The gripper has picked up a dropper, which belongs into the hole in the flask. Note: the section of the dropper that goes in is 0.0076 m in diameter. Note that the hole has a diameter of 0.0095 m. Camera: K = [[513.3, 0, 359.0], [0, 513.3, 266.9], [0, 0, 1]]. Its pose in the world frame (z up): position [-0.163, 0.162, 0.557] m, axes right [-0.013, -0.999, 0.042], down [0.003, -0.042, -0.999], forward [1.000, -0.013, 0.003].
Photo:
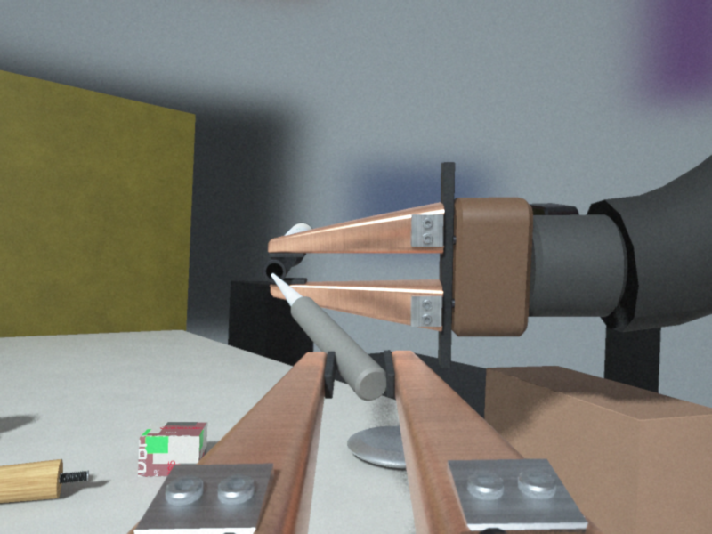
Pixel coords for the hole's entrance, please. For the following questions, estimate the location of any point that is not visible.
[274, 271]
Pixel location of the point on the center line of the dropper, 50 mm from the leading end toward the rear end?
[301, 306]
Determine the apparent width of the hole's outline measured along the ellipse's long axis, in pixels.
18 px
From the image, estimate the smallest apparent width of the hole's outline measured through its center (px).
17 px
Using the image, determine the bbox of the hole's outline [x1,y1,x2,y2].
[265, 263, 283, 280]
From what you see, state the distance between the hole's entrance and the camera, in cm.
28.3 cm
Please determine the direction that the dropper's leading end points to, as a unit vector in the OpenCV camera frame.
[-0.39, -0.25, 0.89]
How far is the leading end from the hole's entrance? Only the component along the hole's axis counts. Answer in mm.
Can't tell exactly from nearly end-on: about 7 to 36 mm. A side view would help.
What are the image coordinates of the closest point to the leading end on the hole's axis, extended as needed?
[269, 278]
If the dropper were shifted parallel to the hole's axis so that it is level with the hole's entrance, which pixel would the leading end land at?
[278, 268]
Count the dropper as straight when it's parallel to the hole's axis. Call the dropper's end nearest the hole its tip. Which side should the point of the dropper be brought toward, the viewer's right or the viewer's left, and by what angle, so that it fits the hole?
The viewer's right, 23°
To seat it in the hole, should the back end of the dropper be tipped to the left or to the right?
left
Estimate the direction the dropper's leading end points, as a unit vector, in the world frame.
[0.89, 0.39, 0.24]
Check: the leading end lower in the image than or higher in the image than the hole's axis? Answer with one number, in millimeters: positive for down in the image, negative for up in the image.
-2
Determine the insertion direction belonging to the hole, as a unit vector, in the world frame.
[0.98, 0.00, 0.20]
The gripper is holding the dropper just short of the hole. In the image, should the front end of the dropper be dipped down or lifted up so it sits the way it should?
down
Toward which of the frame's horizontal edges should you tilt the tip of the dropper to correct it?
Toward the bottom edge
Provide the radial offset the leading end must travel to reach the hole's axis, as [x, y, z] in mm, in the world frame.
[0.4, 1.9, -1.9]
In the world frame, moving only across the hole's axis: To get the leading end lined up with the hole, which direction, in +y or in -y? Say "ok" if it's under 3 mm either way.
ok
